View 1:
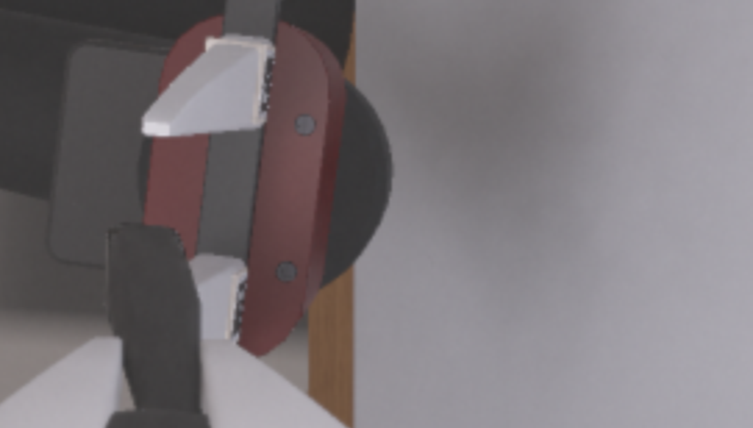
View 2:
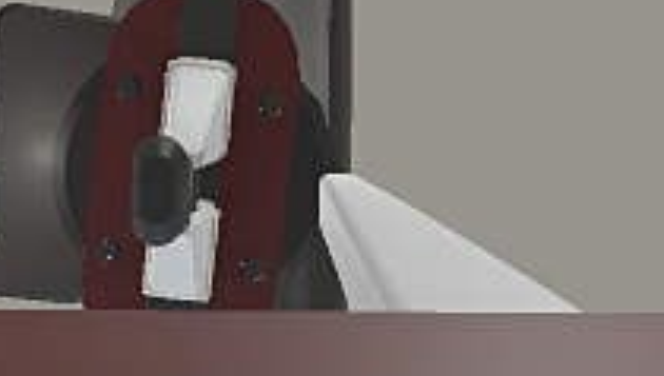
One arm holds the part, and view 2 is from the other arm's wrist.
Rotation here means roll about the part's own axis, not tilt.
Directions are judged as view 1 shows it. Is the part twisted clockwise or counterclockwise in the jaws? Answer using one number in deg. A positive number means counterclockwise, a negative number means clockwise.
-5

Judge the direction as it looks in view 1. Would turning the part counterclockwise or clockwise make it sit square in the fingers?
counterclockwise

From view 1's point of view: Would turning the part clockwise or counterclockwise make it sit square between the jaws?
counterclockwise

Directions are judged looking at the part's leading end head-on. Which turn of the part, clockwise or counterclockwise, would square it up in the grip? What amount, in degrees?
5 deg clockwise
